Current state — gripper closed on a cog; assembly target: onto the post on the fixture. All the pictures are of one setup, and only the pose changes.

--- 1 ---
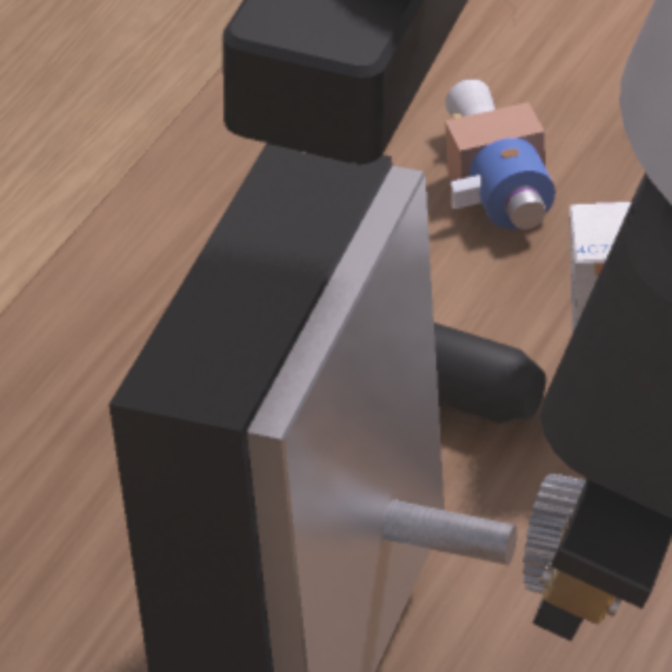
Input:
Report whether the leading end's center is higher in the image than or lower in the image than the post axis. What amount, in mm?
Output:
Higher, 3.9 mm
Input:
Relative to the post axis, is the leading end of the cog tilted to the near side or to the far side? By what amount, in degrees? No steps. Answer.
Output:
0°

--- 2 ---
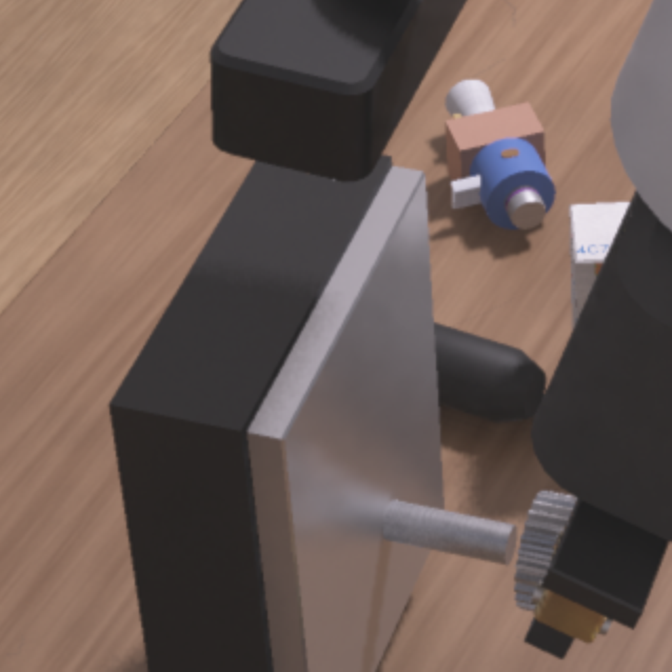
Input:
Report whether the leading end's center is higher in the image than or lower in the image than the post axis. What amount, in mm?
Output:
0.0 mm
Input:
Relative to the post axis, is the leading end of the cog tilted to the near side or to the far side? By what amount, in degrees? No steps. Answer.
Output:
0°

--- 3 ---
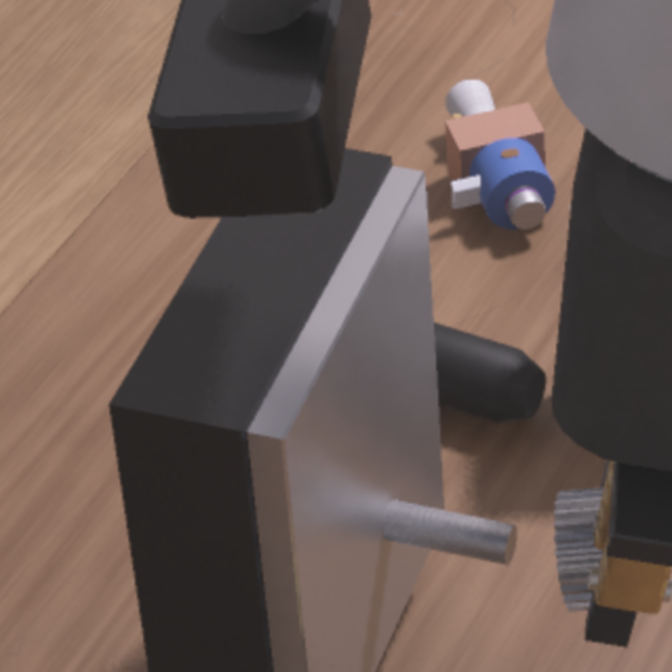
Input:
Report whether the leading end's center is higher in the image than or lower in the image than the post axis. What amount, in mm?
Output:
Higher, 1.1 mm
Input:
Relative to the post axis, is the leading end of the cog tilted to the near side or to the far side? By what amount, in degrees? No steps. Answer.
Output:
Near side, 2°

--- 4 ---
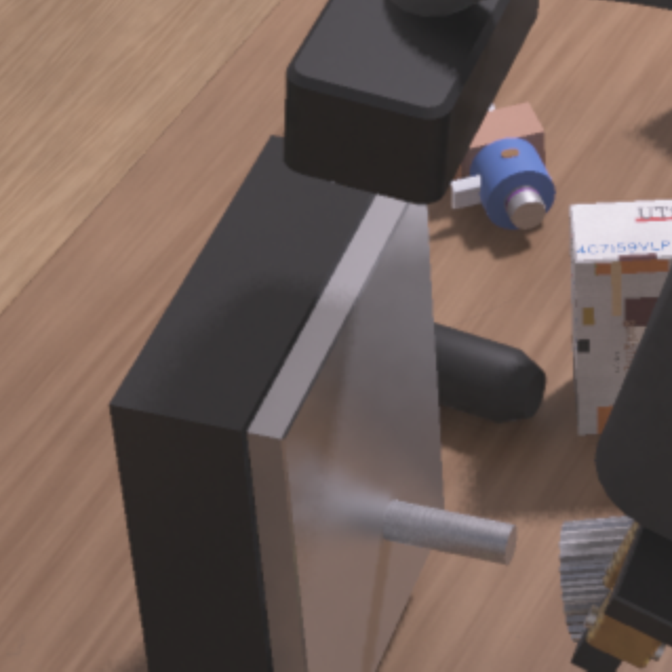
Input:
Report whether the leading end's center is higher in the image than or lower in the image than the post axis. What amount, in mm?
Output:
Lower, 4.9 mm
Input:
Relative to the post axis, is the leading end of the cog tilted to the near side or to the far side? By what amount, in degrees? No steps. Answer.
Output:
Near side, 3°

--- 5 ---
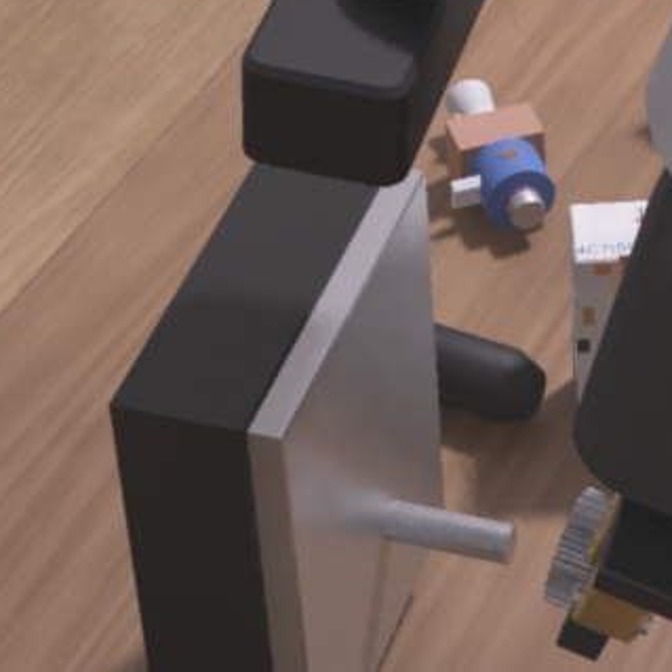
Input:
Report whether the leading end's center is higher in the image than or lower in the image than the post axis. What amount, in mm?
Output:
Higher, 2.5 mm
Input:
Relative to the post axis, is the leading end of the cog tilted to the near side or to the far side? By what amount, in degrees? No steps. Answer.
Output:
Near side, 3°
